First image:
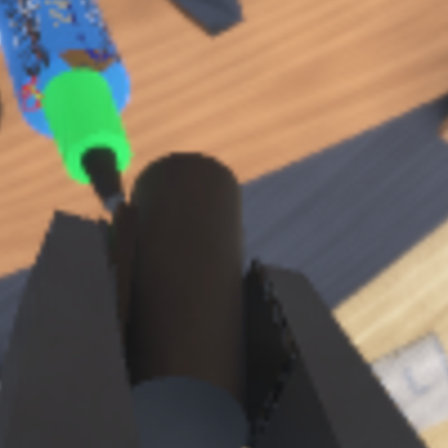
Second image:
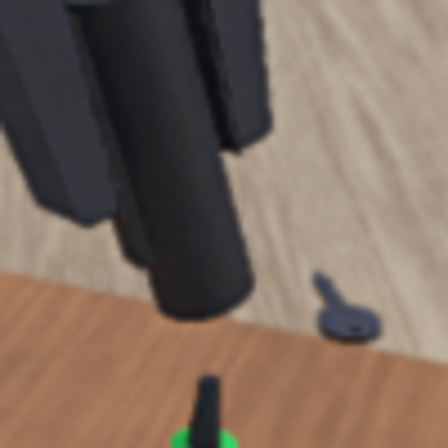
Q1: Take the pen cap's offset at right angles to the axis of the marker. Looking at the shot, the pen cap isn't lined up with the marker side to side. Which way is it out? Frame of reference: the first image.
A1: Right
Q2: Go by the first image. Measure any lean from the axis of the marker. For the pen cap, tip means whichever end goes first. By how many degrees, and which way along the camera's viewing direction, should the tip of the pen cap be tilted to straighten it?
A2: 16° toward the camera
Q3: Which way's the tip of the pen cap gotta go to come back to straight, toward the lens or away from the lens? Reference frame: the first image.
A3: Toward
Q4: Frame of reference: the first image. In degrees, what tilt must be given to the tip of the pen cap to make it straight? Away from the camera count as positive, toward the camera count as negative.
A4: -16°
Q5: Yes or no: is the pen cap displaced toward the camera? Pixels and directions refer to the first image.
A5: Yes
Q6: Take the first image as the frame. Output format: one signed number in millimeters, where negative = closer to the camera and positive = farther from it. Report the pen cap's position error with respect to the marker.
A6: -4.1
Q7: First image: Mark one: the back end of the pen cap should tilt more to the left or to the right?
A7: right
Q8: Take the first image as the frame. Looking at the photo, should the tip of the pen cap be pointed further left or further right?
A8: It should be pointed further left.
